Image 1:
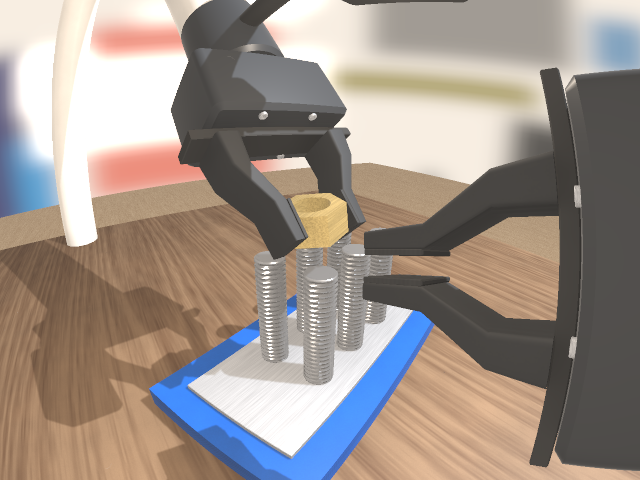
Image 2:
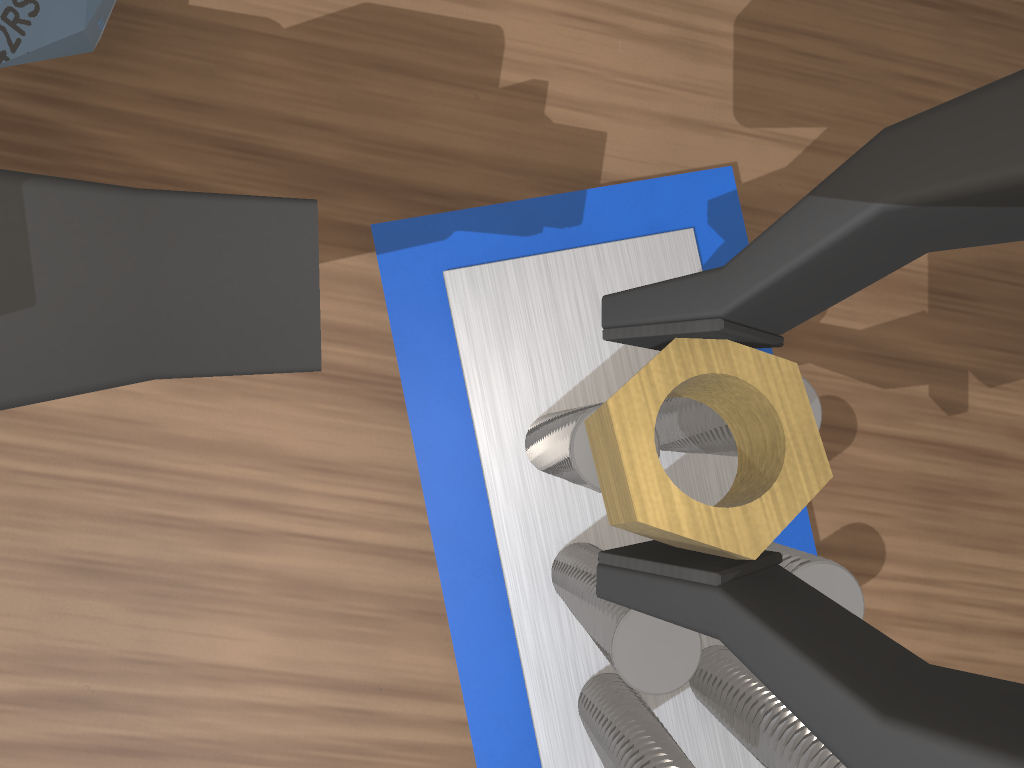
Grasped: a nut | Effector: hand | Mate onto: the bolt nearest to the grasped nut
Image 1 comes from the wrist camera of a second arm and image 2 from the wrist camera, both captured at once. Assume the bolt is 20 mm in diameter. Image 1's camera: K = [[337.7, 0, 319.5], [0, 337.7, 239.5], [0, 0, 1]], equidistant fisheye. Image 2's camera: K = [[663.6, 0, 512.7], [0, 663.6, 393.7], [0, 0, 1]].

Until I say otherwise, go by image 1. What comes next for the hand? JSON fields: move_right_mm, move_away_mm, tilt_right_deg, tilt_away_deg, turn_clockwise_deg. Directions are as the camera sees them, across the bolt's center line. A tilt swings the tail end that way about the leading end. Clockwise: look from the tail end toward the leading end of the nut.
{"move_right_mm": 4.0, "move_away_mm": -5.1, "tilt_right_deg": 7, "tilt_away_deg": 7, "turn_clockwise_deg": 0}
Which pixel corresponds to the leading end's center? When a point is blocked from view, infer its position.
[314, 233]
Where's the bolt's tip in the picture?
[320, 272]
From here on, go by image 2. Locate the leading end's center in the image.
[681, 454]
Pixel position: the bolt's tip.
[616, 447]
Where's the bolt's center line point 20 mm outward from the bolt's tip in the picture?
[645, 449]
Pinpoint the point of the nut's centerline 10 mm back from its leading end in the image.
[703, 445]
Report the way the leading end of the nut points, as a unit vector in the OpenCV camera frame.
[-0.10, 0.23, 0.97]
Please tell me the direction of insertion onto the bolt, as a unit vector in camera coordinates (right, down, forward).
[-0.11, 0.06, 0.99]
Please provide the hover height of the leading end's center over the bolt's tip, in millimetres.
20.6
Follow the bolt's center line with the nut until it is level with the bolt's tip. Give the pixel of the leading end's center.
[646, 451]
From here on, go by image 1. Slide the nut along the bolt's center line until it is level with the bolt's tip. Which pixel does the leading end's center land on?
[313, 268]
